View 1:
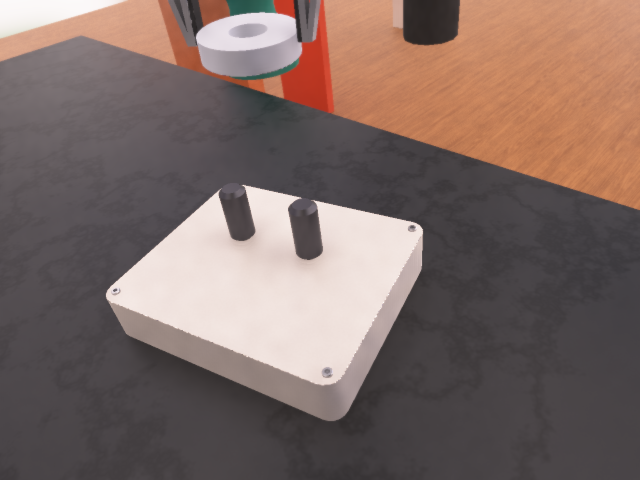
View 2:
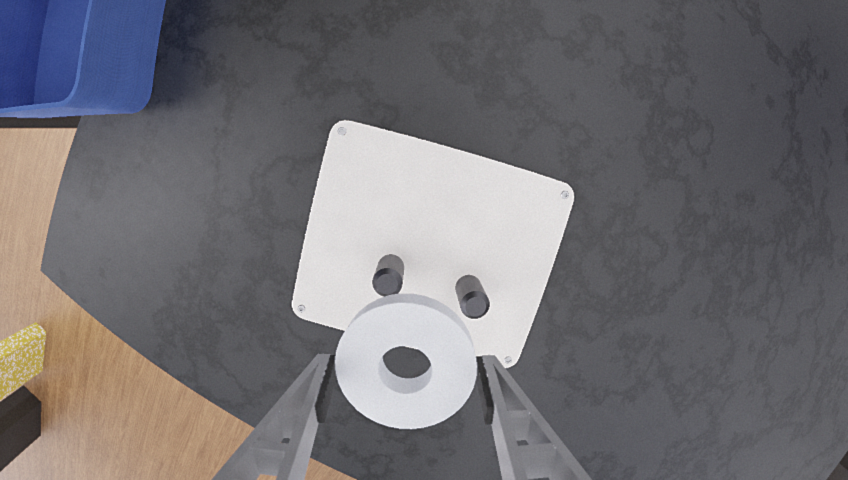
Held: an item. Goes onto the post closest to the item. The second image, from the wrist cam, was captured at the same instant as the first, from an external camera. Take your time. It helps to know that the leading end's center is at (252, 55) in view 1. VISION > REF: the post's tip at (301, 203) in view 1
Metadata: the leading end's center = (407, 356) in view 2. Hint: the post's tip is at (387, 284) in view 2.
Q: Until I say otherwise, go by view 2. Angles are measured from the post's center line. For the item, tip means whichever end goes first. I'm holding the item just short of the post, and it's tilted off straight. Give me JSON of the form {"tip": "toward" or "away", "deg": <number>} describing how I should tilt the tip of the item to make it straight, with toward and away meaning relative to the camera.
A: {"tip": "toward", "deg": 2}
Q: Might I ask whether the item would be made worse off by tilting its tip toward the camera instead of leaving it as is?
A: No
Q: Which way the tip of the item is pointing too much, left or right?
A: It points too much to the right.
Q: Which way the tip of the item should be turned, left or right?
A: It should be turned to the left.
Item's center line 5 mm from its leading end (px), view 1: (249, 40)
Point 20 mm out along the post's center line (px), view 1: (295, 163)
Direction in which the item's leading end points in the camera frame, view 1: [0.07, 0.74, 0.67]
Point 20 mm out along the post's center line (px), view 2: (383, 300)
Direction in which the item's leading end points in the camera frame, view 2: [0.04, -0.16, 0.99]
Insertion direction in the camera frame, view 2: [-0.01, -0.20, 0.98]
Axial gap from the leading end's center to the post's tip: 64 mm
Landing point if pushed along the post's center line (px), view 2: (410, 284)
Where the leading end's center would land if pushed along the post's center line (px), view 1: (280, 202)
